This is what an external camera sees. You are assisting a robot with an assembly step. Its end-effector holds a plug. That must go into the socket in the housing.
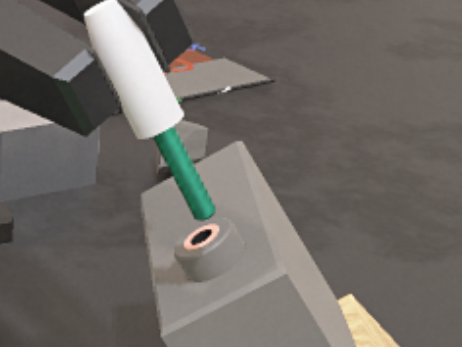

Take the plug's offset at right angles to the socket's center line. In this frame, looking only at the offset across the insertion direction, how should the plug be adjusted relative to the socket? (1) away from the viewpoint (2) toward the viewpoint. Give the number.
1
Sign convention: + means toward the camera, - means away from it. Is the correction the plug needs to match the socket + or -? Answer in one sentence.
The correction is -.
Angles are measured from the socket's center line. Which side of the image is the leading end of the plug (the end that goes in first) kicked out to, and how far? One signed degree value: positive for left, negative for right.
4°
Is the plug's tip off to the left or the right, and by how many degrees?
The left, 4°
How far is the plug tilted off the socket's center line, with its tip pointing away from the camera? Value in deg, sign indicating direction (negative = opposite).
-6
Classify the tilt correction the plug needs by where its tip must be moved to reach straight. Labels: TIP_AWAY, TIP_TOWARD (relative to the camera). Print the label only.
TIP_AWAY
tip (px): (207, 216)
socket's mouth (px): (201, 237)
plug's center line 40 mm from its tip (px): (100, 8)
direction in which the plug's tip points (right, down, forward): [0.49, 0.82, 0.28]
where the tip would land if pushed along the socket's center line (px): (229, 252)
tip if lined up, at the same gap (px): (179, 202)
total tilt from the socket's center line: 7 degrees
